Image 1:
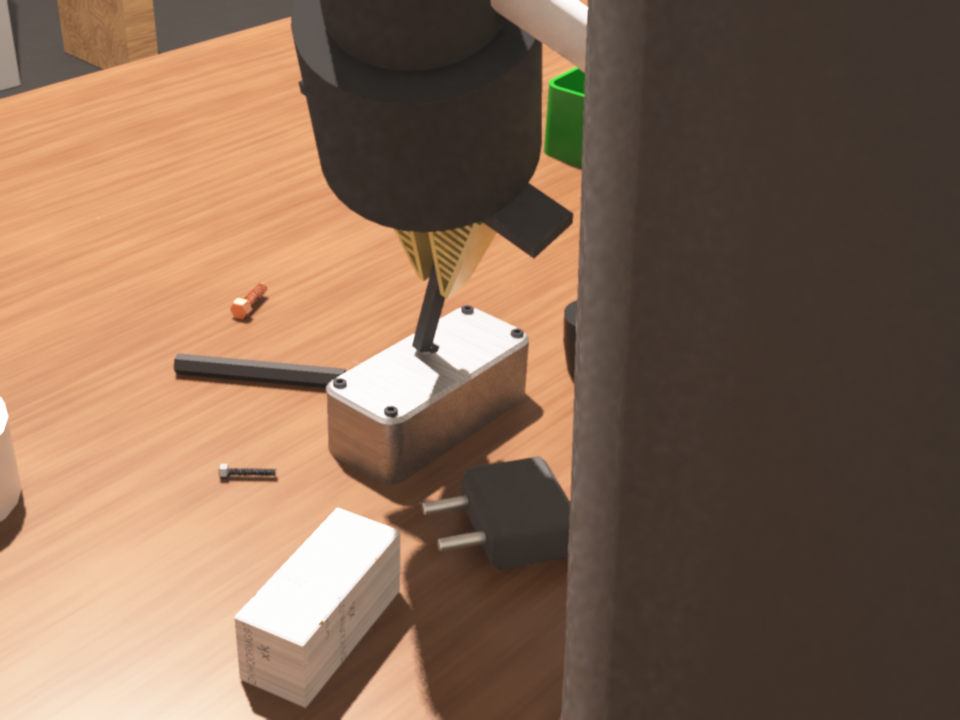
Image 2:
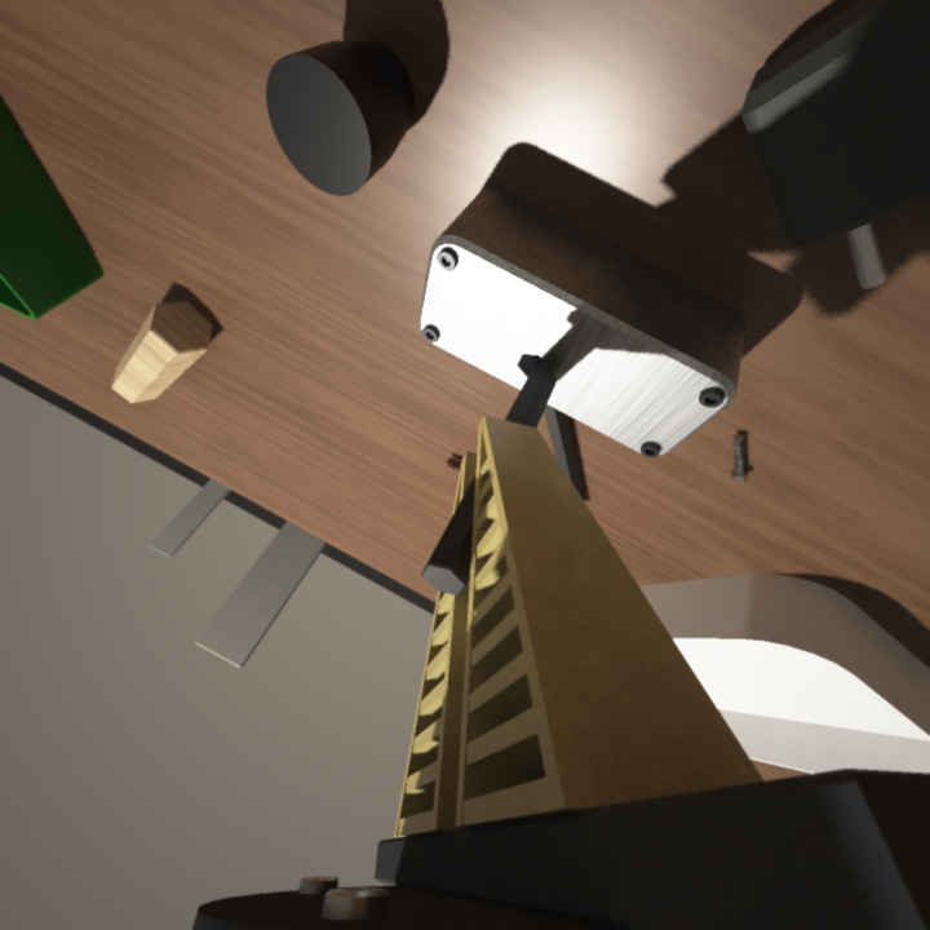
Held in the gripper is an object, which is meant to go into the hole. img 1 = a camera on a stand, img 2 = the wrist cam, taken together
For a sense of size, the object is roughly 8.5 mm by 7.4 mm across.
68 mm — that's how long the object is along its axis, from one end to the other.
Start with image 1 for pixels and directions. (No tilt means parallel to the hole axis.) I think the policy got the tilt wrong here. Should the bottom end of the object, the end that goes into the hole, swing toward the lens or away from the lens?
toward
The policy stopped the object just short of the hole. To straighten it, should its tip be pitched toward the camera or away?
Its tip should be pitched toward the camera.
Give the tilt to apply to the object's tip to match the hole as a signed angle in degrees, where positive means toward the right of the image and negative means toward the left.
+10.4°
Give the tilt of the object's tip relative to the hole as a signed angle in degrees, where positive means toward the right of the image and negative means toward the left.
-10.4°
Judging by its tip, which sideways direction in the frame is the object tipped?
Left
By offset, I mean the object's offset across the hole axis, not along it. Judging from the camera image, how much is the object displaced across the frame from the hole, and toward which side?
2 mm toward the left
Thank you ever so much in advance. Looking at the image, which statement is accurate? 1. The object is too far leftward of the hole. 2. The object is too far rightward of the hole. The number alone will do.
1
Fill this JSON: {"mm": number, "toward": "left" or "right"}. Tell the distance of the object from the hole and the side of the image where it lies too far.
{"mm": 2, "toward": "left"}
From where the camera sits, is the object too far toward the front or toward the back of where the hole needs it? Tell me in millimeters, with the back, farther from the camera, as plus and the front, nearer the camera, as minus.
-3 mm
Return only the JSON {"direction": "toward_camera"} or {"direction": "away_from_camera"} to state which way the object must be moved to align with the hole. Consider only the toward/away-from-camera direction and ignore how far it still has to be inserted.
{"direction": "away_from_camera"}
